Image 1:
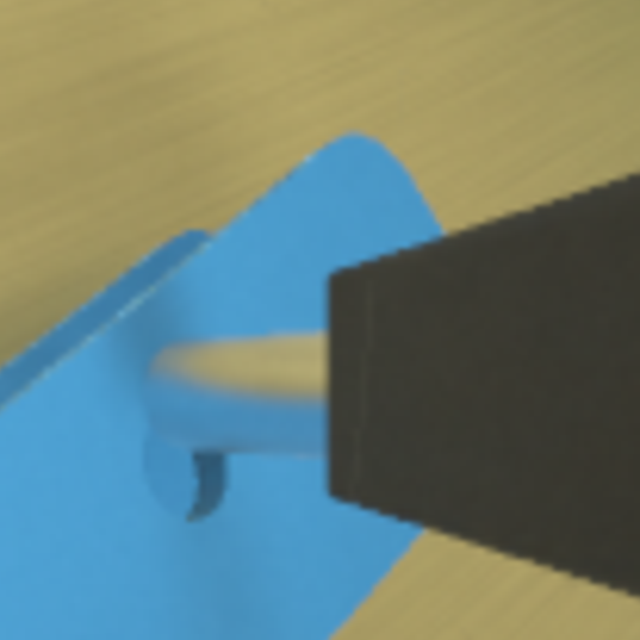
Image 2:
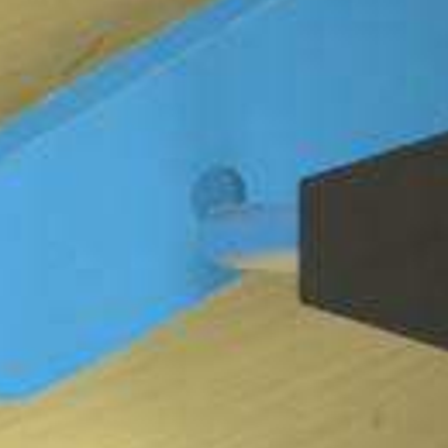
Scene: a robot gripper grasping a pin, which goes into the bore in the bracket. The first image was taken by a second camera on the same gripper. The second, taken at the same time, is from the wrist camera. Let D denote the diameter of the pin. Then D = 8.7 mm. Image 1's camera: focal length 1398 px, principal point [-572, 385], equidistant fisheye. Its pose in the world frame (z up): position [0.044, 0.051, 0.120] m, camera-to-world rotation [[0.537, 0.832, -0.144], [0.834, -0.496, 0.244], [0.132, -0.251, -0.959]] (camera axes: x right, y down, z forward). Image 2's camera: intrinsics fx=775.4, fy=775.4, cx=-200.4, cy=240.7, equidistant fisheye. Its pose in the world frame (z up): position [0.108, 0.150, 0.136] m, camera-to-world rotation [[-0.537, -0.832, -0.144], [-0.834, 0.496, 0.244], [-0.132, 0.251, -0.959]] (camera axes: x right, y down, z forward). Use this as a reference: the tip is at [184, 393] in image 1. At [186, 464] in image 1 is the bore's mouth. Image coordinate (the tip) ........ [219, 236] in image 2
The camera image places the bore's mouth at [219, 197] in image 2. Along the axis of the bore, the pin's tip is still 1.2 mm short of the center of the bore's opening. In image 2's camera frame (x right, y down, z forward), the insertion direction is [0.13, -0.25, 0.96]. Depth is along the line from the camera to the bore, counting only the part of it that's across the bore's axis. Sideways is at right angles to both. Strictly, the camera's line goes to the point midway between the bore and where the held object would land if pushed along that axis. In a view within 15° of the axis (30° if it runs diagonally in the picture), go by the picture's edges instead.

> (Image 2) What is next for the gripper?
Swing the pin's back end 16.5 deg toward the bottom of the picture, pivoting on its tip. Move the pin 4.8 mm toward the top of the picture and 2.6 mm to the near side. Then guide it straight in.
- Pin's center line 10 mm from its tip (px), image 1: [251, 394]
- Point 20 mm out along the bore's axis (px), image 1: [354, 404]
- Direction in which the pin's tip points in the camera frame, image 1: [0.00, 0.00, 1.00]
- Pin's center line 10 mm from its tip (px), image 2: [256, 235]
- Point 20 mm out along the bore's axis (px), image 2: [279, 230]
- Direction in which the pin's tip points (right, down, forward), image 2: [0.00, 0.00, 1.00]
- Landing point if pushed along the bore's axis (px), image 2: [216, 234]
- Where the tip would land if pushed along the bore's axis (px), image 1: [175, 397]

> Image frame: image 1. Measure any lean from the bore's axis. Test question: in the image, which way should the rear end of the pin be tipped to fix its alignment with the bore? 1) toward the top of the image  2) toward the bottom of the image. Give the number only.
1
